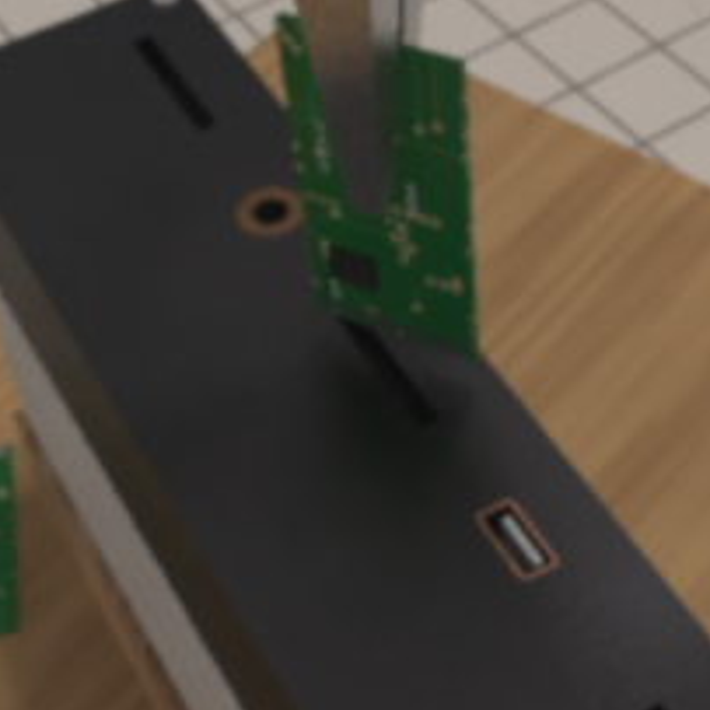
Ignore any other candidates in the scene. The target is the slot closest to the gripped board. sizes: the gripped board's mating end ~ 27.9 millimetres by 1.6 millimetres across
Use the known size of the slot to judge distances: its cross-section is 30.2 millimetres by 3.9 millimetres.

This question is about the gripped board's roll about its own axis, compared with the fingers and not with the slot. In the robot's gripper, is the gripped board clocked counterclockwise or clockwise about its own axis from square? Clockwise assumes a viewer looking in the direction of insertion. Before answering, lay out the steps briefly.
Across its tip, its midline runs from (320,307) to (477,359)
Square in the fingers, that would run from (315,316) to (482,349)
So it's rolled about 8° clockwise
=> Clockwise
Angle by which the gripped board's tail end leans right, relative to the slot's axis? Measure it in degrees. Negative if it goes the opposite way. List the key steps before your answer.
Tip at (397,332)
20 mm back along its center line: (388,242)
If it were straight, that would be at (391,242)
The difference has a component of 3.2 px left
At about 6.71 px/mm, that's 3.2 / 6.71 = 0.5 mm
Its tail end leans asin(0.5 / 20) = 1° that way, so its tip points right
=> -1
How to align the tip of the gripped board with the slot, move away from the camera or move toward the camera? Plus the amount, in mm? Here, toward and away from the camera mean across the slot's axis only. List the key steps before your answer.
Tip at (397,332), slot at (383,362)
Gap along the axis ≈ 6.1 mm
Pushed straight in, it lands at (399,358)
Its miss has a component of 2.5 px away from the camera
Scale that way ≈ 4.65 px/mm
Offset = 2.5 / 4.65 = 0.5 mm
=> 0.5 mm toward
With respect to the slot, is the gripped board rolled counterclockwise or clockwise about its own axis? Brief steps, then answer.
Across its tip, its midline runs from (320,307) to (477,359)
Matched to the slot, that would run from (356,279) to (441,389)
So it's rolled about 34° counterclockwise
=> Counterclockwise
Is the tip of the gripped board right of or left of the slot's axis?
Right
